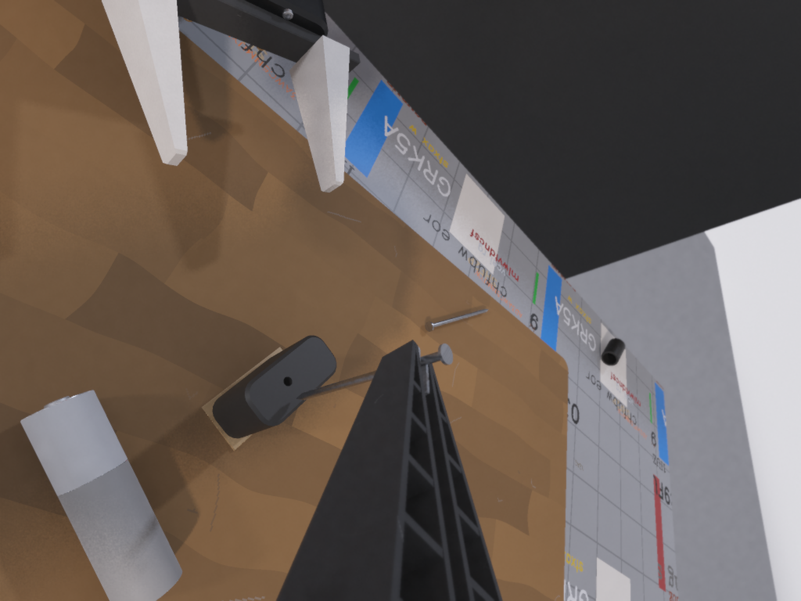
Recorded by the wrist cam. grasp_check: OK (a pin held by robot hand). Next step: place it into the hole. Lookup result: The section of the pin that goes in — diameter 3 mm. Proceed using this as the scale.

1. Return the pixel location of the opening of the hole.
x=287, y=381
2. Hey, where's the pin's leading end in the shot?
x=296, y=398
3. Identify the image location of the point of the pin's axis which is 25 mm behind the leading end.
x=341, y=385
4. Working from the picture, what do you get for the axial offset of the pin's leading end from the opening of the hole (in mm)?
2 mm
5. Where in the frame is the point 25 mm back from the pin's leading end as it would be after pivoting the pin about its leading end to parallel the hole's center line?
x=330, y=384
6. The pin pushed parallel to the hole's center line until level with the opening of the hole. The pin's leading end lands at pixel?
x=294, y=399
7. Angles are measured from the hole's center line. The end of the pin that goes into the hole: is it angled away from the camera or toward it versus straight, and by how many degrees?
Toward the camera, 10.0°
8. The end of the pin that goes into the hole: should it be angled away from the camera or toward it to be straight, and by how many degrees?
Away from the camera, 10.0°
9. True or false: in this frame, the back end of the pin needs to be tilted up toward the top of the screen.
True
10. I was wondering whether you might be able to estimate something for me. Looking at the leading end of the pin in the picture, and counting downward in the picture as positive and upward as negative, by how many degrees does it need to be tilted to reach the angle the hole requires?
+4.4°
